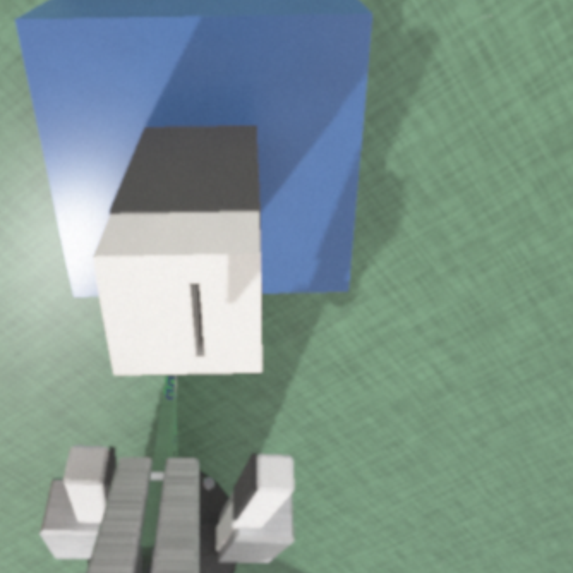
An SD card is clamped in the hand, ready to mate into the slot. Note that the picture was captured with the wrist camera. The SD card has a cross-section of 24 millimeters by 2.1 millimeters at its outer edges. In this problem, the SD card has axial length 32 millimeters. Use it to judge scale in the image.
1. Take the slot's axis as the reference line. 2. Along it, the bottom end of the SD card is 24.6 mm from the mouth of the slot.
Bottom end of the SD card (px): (172, 413)
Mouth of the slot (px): (197, 321)
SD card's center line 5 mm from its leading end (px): (169, 434)
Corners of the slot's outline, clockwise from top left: (189, 283), (199, 283), (205, 357), (195, 357)
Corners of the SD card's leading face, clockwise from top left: (165, 372), (176, 373), (177, 450), (168, 449)
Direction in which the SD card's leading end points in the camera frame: [-0.03, -0.47, 0.88]
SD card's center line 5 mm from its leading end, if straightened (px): (169, 434)
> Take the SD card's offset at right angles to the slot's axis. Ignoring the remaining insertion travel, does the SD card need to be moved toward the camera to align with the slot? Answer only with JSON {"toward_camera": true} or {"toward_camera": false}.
{"toward_camera": true}
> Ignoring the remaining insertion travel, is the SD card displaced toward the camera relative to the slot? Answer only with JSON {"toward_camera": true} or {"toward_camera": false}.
{"toward_camera": false}
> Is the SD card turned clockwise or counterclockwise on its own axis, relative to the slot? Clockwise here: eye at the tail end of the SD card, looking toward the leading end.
Clockwise
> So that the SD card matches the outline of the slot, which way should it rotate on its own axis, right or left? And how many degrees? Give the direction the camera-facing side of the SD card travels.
Left, 4°
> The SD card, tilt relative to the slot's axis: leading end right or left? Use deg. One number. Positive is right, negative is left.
-1
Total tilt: 1°
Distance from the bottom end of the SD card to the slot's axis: 4 mm
